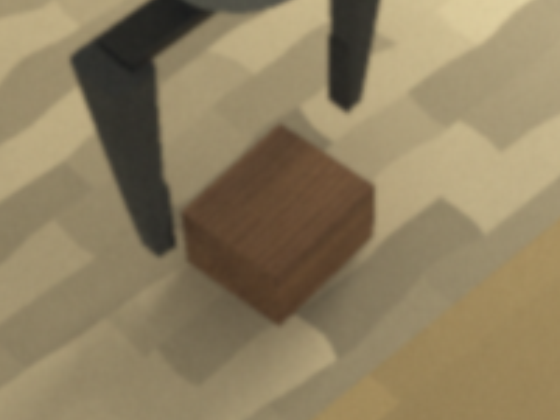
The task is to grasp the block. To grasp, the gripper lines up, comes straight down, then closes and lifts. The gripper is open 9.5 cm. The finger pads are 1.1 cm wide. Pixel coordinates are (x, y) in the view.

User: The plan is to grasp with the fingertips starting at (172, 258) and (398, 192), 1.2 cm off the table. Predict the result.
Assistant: It's held firmly, and lifts cleanly.
